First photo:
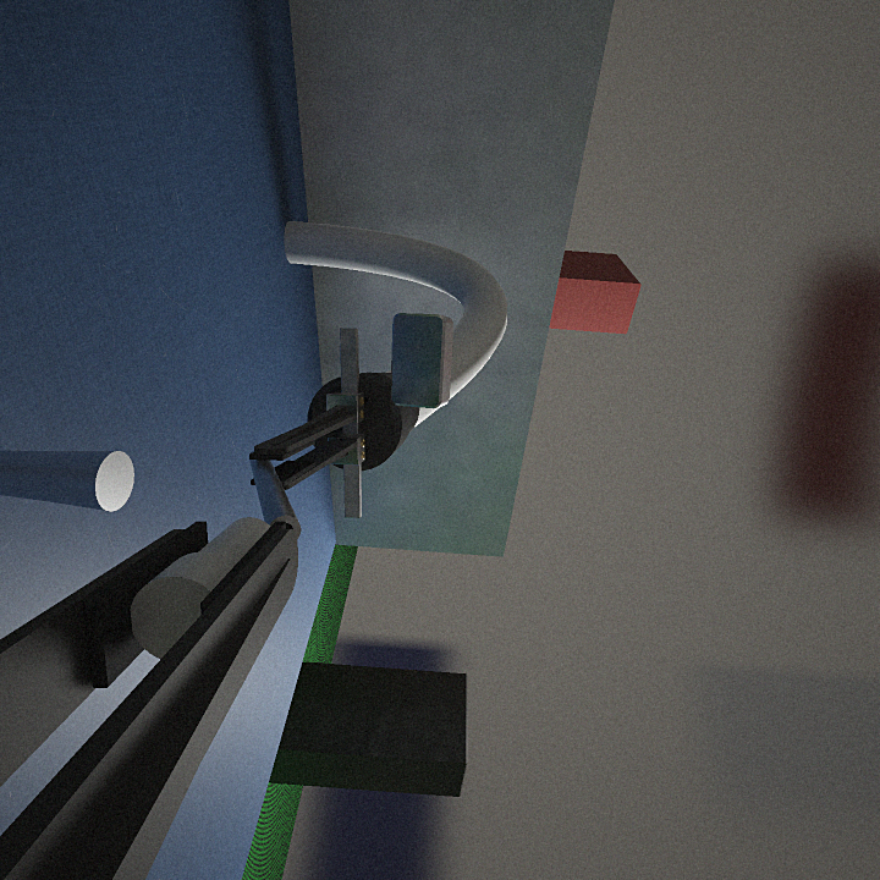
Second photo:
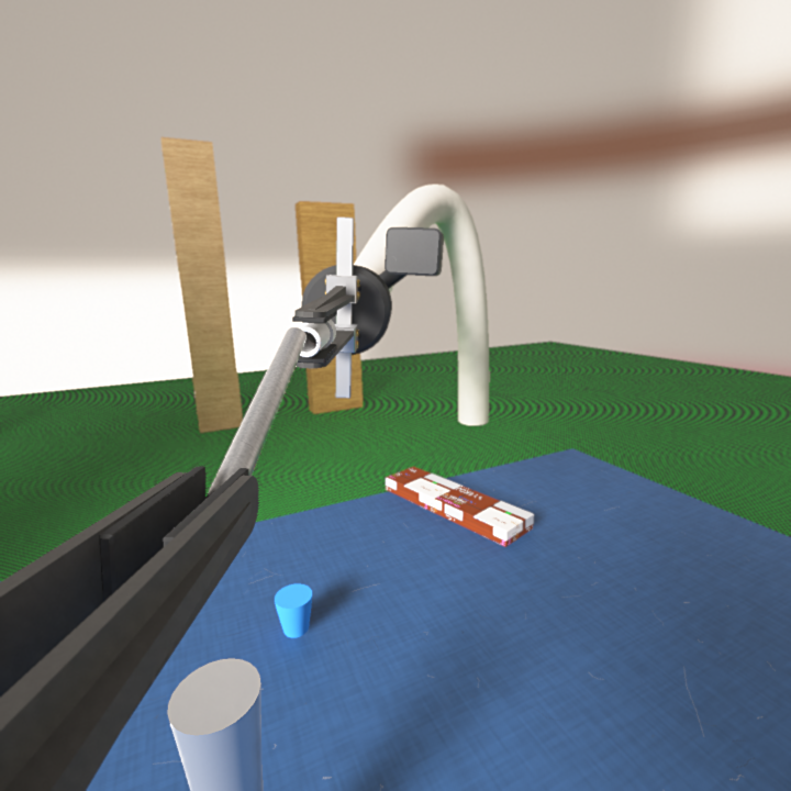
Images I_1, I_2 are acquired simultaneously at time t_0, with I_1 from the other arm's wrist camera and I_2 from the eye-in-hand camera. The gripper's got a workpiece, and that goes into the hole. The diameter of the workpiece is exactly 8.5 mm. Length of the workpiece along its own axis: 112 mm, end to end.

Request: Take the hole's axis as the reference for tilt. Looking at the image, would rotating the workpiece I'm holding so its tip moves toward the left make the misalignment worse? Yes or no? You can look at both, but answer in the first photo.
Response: No
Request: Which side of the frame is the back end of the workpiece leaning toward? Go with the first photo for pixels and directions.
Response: Left
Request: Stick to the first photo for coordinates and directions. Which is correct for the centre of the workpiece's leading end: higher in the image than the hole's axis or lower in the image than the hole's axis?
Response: lower
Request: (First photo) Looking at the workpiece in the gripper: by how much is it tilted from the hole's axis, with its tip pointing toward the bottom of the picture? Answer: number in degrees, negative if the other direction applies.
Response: -1
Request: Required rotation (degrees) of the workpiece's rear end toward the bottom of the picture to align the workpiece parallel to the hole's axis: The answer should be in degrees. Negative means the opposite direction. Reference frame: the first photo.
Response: -1
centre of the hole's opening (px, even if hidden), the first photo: (251, 542)
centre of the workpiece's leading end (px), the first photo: (284, 531)
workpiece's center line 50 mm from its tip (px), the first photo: (269, 487)
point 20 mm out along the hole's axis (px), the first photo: (276, 515)
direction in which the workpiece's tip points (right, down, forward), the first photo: [0.39, 0.14, -0.91]
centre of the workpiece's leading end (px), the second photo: (296, 336)
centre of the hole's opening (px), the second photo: (306, 342)
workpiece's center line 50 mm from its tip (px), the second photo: (260, 416)
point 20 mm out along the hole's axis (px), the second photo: (295, 350)
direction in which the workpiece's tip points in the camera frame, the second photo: [0.05, -0.61, 0.79]
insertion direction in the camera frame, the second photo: [0.02, -0.27, 0.96]
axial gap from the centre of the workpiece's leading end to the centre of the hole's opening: 11.9 mm
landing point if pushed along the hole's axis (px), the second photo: (302, 331)
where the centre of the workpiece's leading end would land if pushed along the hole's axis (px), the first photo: (270, 548)
